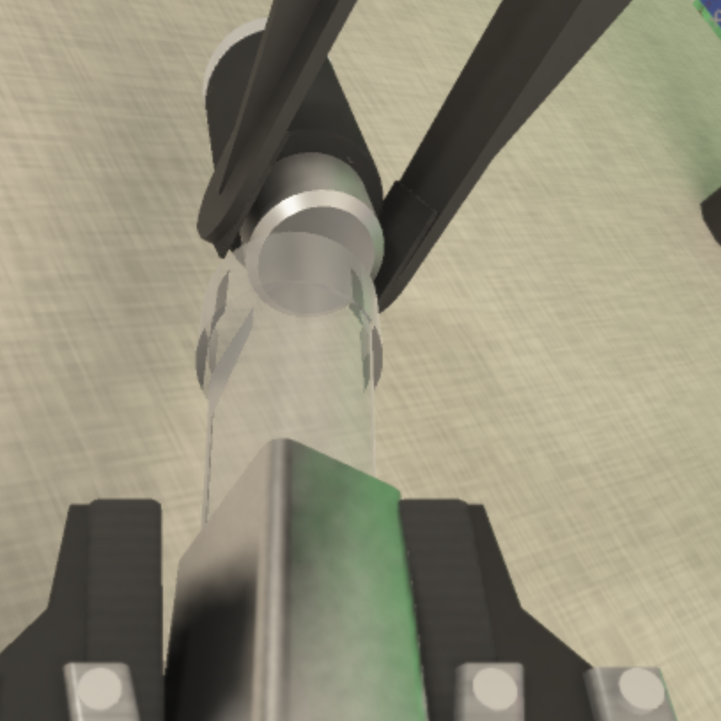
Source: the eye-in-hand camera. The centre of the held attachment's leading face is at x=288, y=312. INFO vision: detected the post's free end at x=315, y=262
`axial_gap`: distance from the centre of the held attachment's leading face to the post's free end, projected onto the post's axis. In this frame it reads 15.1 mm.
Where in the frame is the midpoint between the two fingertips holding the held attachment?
x=269, y=535
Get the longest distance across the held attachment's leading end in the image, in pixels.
174 px
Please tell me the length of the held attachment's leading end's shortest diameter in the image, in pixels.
152 px
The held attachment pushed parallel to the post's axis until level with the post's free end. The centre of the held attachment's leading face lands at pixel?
x=279, y=268
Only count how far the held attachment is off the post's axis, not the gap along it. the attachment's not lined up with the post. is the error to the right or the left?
to the left
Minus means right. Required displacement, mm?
-6 mm
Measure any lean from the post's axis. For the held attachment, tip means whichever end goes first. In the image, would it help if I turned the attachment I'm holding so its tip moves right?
No
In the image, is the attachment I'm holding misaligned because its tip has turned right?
Yes
